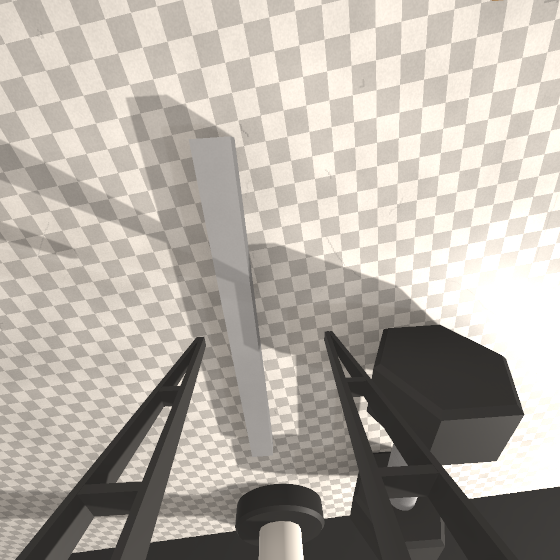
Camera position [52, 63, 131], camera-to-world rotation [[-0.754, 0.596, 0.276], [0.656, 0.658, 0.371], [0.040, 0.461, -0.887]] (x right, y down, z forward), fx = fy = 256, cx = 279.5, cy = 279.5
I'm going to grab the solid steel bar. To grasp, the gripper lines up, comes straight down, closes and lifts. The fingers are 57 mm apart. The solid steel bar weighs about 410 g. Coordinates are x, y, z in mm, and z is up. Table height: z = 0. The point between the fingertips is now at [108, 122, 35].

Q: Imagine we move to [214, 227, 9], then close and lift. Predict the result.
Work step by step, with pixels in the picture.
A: Open fingertips: [222, 459] and [291, 455]
Their height above the table: 9 mm
Way in: clear.
Between the pads: nothing. They close 8 mm to the side of it.
Answer: The fingers miss it, and close on air.
